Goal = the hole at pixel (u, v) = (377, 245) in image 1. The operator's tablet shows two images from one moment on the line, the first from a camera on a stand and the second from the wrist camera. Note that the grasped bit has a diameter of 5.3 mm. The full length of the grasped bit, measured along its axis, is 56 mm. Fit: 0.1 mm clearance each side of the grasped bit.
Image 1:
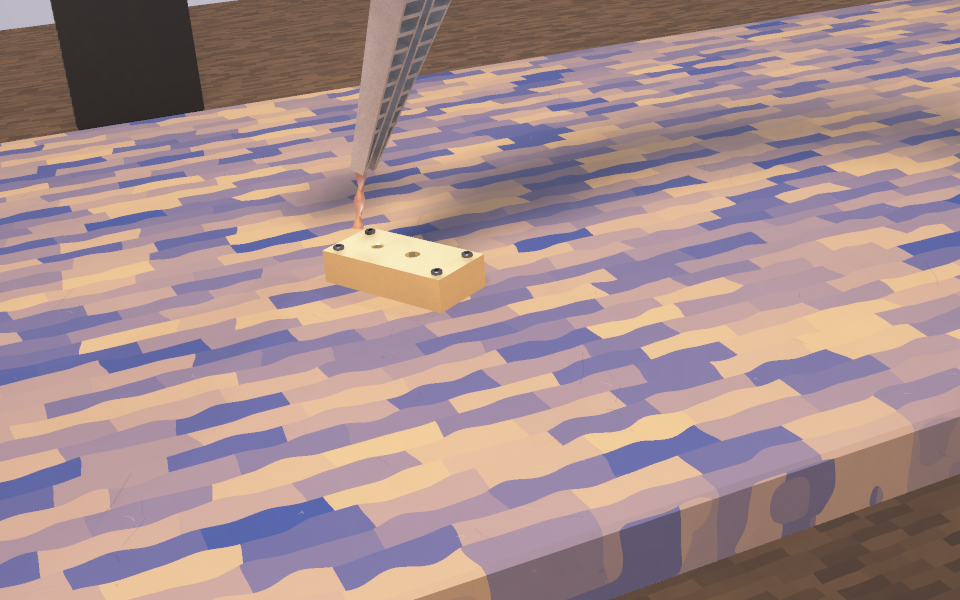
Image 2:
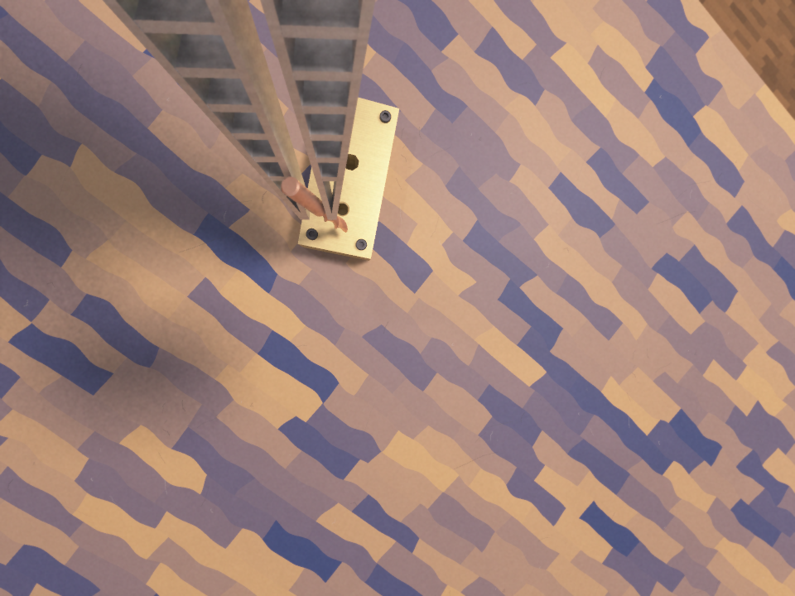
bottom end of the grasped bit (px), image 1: (357, 228)
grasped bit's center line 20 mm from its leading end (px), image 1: (360, 187)
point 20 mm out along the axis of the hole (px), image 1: (373, 206)
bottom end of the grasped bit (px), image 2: (343, 227)
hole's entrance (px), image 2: (342, 208)
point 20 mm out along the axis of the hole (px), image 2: (340, 198)
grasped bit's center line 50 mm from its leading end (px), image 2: (298, 192)
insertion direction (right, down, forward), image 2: [-0.13, -0.07, 0.99]
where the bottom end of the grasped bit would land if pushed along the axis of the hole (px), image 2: (344, 229)
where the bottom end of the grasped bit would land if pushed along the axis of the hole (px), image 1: (359, 244)
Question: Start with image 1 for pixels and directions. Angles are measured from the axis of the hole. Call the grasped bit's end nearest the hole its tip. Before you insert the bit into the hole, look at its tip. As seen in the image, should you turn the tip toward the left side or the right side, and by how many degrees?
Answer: The right side, 9 degrees
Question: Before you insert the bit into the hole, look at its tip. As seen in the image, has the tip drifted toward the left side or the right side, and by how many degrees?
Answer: The left side, 9 degrees
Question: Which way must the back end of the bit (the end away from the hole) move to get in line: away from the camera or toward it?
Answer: Toward it
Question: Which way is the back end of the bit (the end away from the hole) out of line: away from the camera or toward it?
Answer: Away from the camera
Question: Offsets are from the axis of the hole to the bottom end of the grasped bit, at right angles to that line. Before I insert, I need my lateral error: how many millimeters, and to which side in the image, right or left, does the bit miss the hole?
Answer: 8.4 mm, left
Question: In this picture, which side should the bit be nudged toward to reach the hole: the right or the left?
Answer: It should be nudged toward the right.
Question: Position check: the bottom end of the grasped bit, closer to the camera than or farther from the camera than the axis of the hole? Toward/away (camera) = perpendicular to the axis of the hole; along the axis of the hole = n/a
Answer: farther
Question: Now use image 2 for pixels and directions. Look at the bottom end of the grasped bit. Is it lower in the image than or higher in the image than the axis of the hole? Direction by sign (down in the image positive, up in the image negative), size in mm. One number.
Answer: 9.5
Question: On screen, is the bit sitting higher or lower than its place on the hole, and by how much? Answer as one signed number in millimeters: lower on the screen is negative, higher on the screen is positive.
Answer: -9.5 mm
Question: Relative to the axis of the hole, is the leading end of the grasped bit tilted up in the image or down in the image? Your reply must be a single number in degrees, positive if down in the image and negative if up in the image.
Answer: 3
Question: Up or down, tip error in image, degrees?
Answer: Down 3°
